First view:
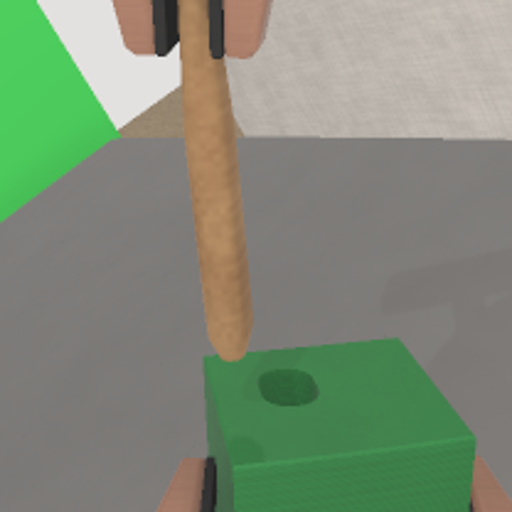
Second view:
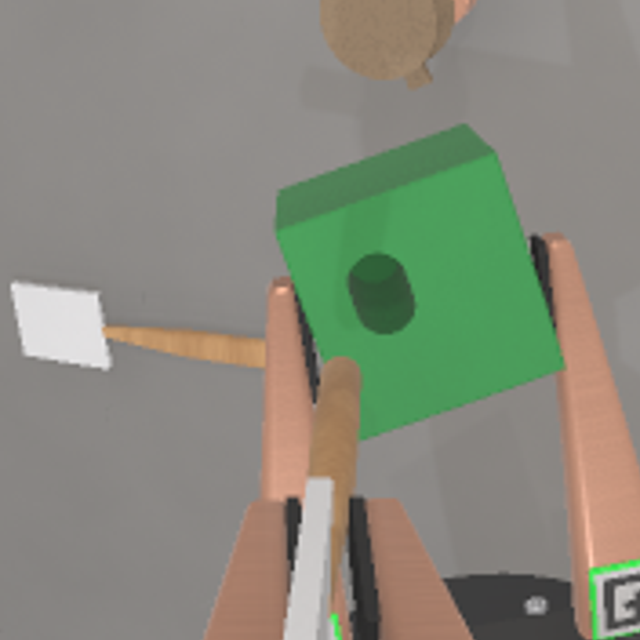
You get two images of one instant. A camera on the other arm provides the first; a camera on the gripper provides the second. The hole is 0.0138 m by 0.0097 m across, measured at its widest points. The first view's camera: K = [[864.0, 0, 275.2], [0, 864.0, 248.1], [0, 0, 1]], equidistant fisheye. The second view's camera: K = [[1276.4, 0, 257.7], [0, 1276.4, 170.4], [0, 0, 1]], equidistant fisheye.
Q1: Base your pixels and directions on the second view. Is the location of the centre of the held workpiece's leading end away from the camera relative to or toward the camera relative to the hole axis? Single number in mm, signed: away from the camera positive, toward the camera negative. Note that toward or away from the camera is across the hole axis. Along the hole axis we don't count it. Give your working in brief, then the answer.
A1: The second view: leading end at (341, 379), hole at (381, 294)
The first view: leading end at (234, 352), hole at (287, 386)
Let g be the gap along the axis, d the offset away from the second view's camera, and s the offset to the right in the second view
s ≈ -8.5 mm
In the second view it looks 11.2 mm out along the axis: 0.26 g + 0.96 d + 0.08 s = 11.2
In the first view it looks 5.4 mm out along the axis: 0.89 g - 0.46 d + 0.01 s = 5.4
Solving: g = 11.0 mm, d = 9.4 mm
Answer: 9.4

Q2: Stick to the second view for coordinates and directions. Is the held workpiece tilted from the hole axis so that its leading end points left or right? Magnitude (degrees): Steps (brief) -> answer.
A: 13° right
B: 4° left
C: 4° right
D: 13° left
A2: Leading end at (341, 379)
50 mm back along its center line: (326, 522)
If it were straight, that would be at (355, 513)
The difference has a component of 29.6 px left
At about 8.54 px/mm, that's 29.6 / 8.54 = 3.5 mm
Its back end leans asin(3.5 / 50) = 4° that way, so its leading end points right
Answer: C

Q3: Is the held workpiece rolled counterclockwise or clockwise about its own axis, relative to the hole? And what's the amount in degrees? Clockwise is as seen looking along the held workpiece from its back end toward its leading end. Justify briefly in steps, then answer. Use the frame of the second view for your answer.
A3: Across its leading end, its midline runs from (329, 379) to (353, 379)
Matched to the hole, that would run from (330, 383) to (352, 375)
So it's rolled about 20° clockwise
Answer: clockwise, 20°

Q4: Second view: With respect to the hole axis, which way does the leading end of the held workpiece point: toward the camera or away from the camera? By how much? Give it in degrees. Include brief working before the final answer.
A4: If it were straight, the held workpiece would be seen about 19° from end-on
It's seen about 20° from end-on
Its back end leans 20 - 19 = 1° away from the camera, so its leading end points toward the camera
Answer: toward, 1°

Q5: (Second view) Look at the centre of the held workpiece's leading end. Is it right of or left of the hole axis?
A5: left
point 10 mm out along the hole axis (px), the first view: (287, 332)
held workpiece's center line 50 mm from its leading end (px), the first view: (198, 21)
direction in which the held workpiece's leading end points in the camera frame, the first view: [0.08, 0.94, 0.33]
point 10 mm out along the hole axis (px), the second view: (385, 310)
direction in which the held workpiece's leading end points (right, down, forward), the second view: [0.10, -0.18, 0.98]
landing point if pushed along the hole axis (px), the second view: (339, 357)
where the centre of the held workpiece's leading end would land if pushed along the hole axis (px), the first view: (236, 415)

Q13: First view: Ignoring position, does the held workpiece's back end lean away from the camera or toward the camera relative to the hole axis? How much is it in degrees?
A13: toward, 1°
